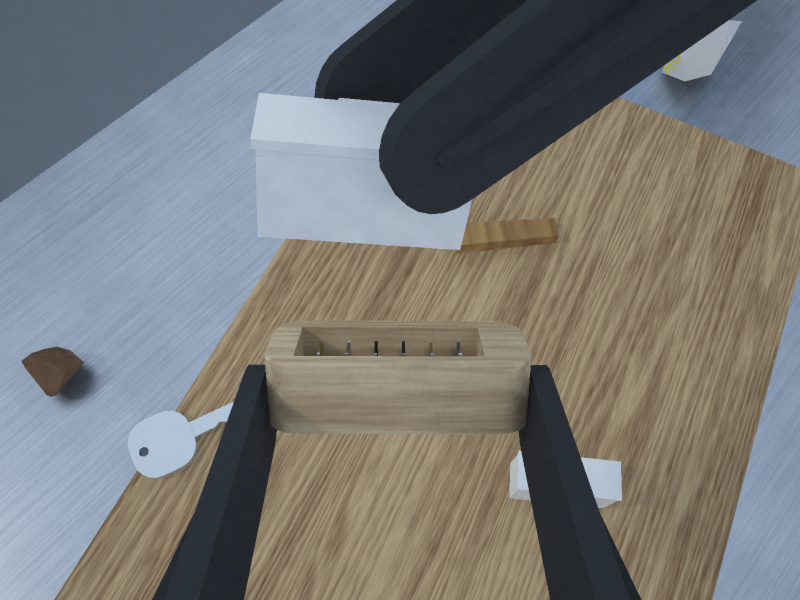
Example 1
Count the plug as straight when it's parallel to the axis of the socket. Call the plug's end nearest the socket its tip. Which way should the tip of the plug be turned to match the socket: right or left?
Right
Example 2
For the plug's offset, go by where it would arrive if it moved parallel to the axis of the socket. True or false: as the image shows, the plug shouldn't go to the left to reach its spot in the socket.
True
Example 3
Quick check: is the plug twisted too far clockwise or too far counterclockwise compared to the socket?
counterclockwise
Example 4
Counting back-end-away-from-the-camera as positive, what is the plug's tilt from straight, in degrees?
-24.3 degrees
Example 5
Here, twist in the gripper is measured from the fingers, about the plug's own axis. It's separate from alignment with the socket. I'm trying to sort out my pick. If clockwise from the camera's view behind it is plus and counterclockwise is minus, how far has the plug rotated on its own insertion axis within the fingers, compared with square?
24.5°
